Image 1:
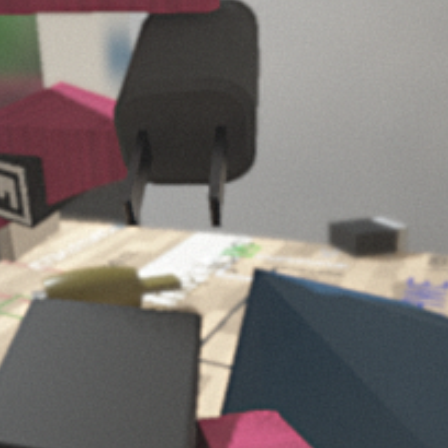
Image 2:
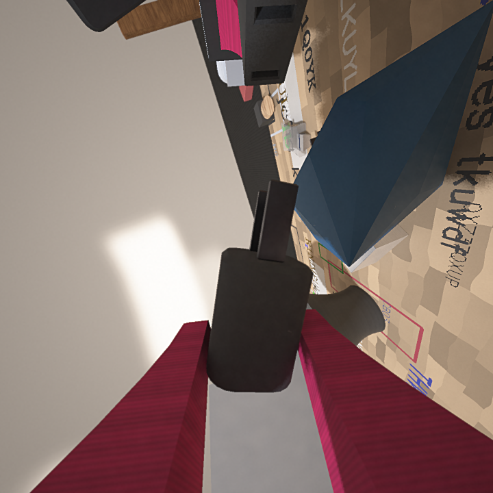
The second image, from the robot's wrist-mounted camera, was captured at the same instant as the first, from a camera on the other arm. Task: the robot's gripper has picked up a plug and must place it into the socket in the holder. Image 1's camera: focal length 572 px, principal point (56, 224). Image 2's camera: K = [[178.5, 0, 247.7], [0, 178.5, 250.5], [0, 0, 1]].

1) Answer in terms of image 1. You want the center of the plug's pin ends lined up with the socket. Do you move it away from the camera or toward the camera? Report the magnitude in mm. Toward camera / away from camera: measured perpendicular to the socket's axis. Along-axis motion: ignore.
away, 0.8 mm
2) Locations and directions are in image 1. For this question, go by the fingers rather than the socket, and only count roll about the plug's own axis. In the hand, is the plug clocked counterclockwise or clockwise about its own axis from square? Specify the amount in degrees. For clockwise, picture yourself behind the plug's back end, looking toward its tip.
clockwise, 5°
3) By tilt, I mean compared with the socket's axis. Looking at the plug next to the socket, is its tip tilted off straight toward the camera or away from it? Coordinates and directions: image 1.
Its tip is tilted off away from the camera.
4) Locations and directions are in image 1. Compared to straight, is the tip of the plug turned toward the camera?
No
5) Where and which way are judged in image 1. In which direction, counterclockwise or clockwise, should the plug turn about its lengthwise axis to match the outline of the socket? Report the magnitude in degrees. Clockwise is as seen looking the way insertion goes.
counterclockwise, 6°
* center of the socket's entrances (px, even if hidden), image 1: (114, 342)
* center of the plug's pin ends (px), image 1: (170, 214)
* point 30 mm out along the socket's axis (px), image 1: (150, 208)
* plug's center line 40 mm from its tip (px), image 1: (195, 71)
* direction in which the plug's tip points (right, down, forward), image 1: [-0.25, 0.71, -0.66]
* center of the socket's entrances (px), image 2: (269, 50)
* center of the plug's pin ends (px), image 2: (275, 187)
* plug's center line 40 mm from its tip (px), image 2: (250, 333)
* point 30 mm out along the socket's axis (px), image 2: (279, 192)
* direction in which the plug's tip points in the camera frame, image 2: [0.16, -0.98, -0.13]
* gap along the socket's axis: 28.1 mm
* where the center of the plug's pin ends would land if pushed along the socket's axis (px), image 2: (266, 64)
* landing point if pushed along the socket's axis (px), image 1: (144, 344)
